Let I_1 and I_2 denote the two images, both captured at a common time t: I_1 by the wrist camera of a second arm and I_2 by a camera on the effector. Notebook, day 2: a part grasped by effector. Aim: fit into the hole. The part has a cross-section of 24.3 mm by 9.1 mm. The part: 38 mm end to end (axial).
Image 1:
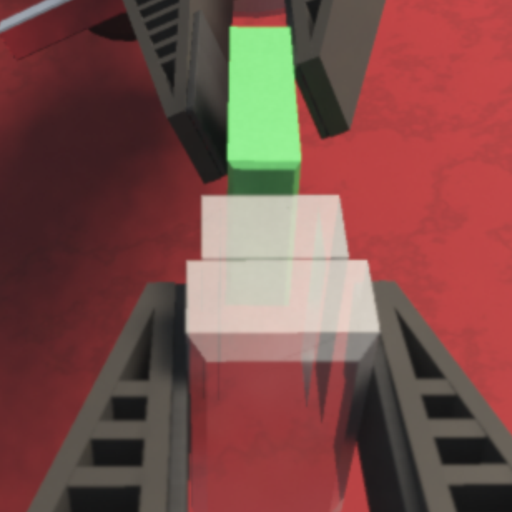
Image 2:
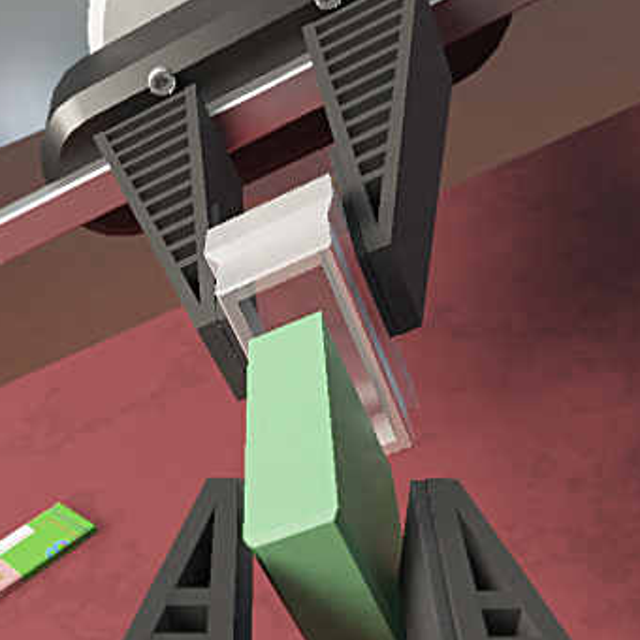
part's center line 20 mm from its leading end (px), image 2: (331, 504)
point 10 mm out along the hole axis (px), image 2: (323, 409)
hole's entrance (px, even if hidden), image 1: (264, 287)
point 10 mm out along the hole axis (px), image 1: (260, 233)

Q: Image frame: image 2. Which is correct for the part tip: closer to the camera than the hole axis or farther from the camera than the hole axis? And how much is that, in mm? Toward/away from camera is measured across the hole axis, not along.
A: 0 mm
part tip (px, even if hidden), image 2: (323, 404)

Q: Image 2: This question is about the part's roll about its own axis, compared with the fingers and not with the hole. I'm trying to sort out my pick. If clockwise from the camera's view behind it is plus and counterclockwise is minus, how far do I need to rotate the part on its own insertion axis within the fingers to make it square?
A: 25°

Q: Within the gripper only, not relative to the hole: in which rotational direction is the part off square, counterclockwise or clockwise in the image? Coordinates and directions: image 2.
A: Counterclockwise
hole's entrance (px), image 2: (319, 374)
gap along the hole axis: 8 mm
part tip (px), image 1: (260, 241)

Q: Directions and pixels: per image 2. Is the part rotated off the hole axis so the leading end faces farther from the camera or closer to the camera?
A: closer

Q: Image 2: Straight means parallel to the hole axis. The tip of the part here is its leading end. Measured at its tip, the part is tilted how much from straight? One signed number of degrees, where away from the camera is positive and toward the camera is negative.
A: -5°
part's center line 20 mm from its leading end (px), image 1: (258, 157)
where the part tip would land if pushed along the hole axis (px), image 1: (263, 288)
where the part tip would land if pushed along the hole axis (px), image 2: (320, 374)
